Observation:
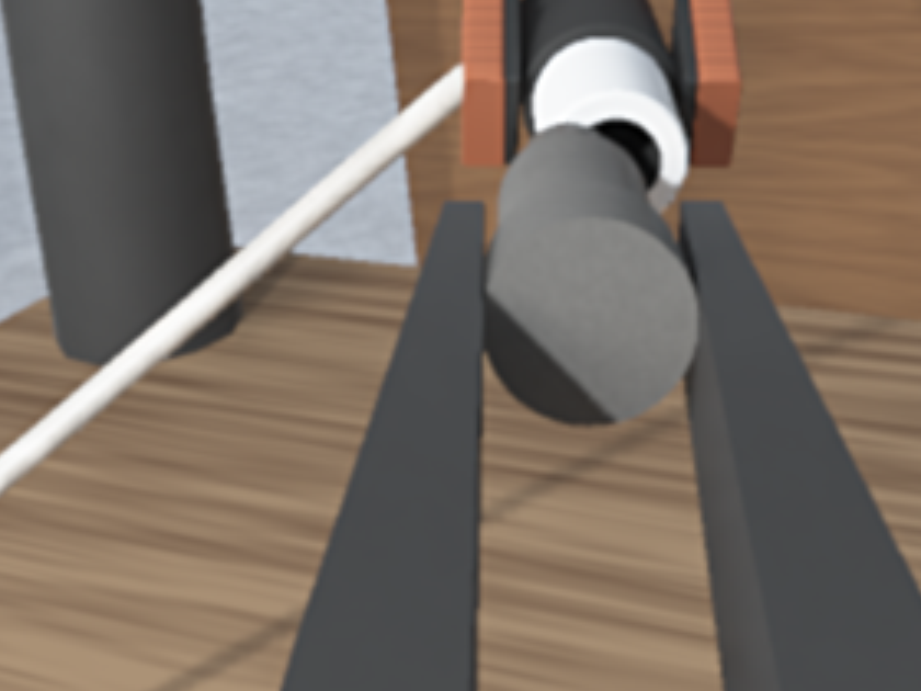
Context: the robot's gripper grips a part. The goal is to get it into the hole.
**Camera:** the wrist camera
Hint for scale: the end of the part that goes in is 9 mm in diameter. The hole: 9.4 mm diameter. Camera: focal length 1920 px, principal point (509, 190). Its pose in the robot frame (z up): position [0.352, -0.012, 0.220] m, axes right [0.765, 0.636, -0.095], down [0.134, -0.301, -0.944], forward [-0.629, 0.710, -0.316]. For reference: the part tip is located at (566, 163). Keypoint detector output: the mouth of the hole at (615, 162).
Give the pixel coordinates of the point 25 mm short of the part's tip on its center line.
(575, 221)
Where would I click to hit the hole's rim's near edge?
(606, 119)
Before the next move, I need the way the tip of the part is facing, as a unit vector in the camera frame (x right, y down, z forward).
[0.00, -0.22, 0.98]
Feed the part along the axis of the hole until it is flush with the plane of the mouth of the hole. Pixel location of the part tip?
(566, 161)
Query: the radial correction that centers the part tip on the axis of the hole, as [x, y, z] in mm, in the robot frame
[3.7, 3.2, -0.6]
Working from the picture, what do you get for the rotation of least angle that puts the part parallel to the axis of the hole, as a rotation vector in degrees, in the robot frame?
[6, 5, 1]
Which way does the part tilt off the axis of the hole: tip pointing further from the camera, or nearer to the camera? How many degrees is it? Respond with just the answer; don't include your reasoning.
further, 8 degrees
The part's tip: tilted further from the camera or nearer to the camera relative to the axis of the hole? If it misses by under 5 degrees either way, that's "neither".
further
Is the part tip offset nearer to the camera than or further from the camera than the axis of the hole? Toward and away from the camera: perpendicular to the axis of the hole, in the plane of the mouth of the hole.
nearer
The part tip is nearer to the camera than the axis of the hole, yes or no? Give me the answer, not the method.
yes
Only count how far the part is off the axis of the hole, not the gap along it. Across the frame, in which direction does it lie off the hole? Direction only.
left
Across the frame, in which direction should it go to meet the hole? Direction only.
right
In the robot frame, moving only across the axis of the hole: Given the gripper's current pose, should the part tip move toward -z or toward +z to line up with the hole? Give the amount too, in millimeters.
-z, 1 mm
